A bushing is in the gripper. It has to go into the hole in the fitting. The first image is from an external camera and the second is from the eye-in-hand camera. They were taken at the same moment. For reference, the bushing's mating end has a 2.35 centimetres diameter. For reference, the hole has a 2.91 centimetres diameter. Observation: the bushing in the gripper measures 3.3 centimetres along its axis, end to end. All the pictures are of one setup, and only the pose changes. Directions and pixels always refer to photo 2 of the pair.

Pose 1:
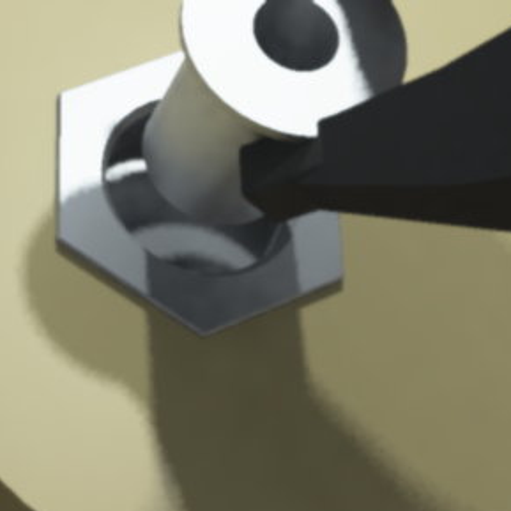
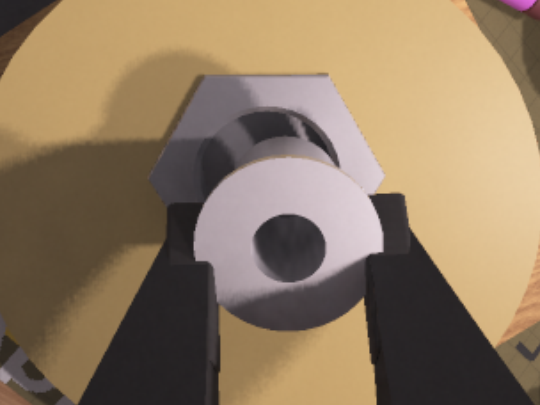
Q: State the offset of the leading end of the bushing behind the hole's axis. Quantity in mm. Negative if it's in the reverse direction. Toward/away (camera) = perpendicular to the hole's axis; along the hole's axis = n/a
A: 2.2
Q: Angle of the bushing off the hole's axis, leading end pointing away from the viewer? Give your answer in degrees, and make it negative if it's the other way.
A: 2
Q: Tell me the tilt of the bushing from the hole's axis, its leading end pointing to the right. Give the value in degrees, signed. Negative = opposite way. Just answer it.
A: 2
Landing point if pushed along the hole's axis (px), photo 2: [285, 186]

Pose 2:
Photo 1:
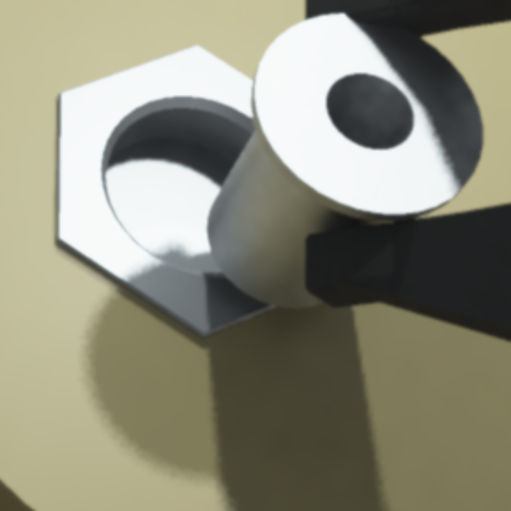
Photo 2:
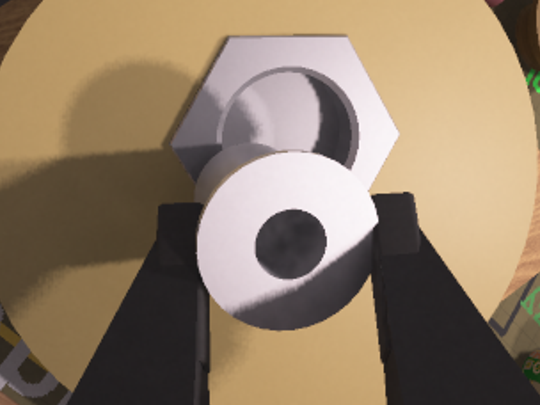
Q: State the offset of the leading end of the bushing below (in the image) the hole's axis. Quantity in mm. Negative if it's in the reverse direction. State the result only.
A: 11.3
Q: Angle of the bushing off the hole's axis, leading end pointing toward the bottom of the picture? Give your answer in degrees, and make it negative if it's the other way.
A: 2
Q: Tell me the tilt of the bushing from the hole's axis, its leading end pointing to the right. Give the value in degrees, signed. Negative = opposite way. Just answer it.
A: -2
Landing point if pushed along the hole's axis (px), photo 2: [246, 193]

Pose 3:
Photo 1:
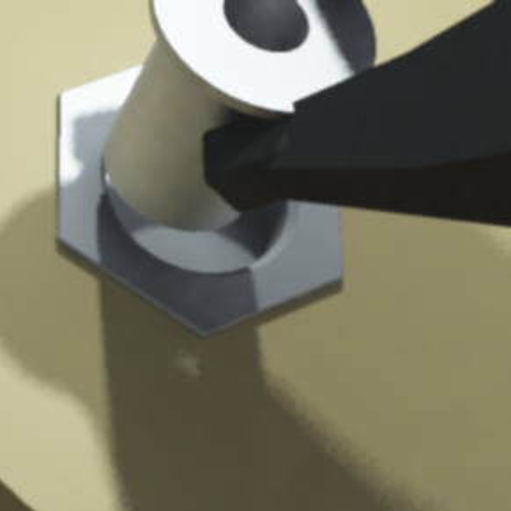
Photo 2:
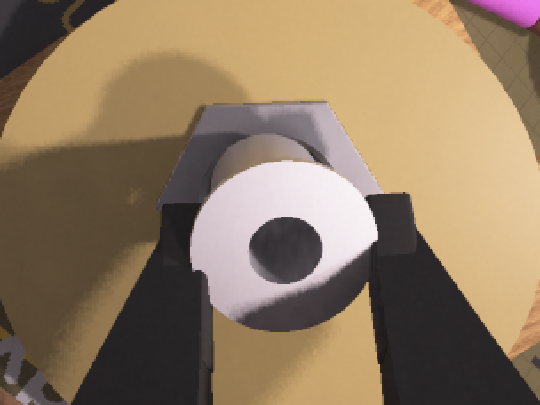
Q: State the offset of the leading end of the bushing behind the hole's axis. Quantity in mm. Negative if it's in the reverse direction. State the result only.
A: -5.3
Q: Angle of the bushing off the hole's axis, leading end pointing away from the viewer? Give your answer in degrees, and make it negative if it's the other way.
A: -2
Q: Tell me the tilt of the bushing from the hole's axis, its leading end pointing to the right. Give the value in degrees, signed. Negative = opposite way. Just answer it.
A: -6
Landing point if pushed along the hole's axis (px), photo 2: [266, 181]
